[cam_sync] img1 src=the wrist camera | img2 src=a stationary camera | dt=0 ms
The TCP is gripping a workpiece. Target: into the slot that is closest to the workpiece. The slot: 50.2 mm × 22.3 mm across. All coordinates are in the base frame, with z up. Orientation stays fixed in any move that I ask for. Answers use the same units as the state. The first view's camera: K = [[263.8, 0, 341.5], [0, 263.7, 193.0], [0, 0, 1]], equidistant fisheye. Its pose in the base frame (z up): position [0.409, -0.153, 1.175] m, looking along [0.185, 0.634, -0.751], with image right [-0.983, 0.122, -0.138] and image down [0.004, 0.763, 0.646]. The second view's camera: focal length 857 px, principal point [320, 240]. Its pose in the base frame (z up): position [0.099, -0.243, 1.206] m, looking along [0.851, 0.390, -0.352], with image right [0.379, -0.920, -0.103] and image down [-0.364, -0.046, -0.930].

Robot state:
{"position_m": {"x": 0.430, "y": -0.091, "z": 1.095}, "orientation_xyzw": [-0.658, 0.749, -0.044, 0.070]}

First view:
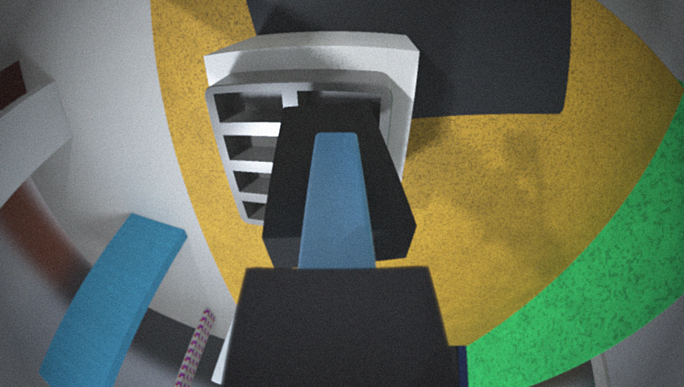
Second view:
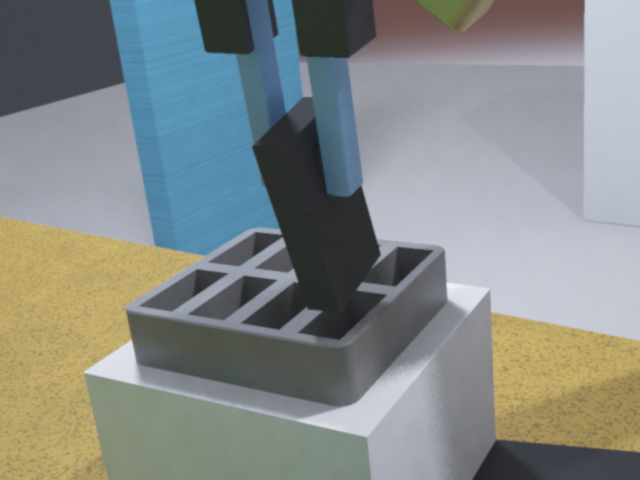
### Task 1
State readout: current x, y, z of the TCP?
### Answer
{"x": 0.430, "y": -0.091, "z": 1.095}
